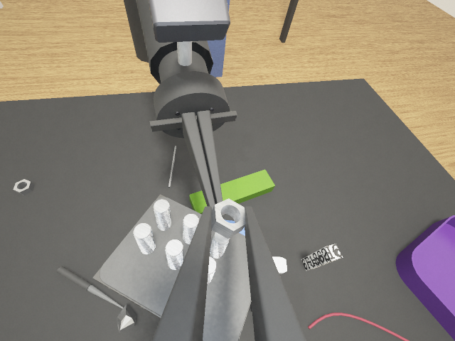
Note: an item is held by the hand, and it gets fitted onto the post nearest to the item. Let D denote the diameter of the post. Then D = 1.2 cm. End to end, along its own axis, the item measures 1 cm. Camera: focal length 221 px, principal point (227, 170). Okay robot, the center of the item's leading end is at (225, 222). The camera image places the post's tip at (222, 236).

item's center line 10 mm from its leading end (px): (230, 214)
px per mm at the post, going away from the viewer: 1.3
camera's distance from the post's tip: 16.5 cm
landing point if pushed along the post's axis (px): (220, 237)
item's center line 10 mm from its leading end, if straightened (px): (228, 214)
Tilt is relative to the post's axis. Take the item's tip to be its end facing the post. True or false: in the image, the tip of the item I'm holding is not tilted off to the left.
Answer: False
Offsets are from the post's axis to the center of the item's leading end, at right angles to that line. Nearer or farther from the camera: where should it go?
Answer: farther
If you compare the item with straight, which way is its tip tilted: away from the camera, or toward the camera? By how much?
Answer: Toward the camera, 7 degrees
